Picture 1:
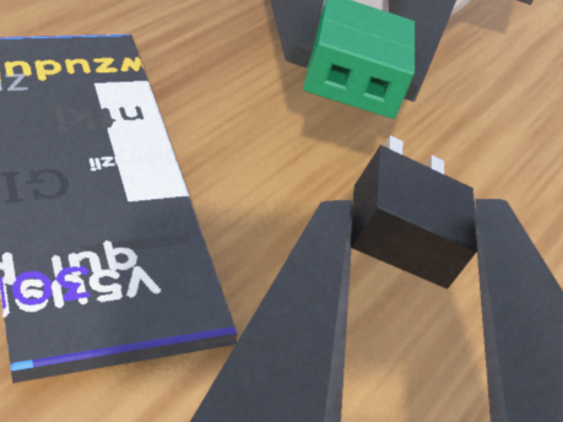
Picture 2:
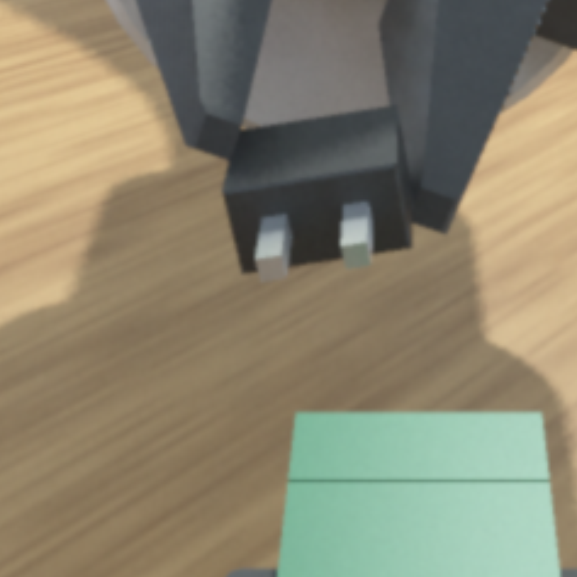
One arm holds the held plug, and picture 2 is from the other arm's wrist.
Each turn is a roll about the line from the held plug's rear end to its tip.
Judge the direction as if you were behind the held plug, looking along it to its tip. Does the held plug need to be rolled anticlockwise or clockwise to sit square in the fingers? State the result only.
Anticlockwise
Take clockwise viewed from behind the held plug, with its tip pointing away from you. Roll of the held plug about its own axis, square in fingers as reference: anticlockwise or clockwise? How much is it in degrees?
30° clockwise
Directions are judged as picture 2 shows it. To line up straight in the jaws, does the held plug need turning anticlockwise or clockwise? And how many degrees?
30° clockwise
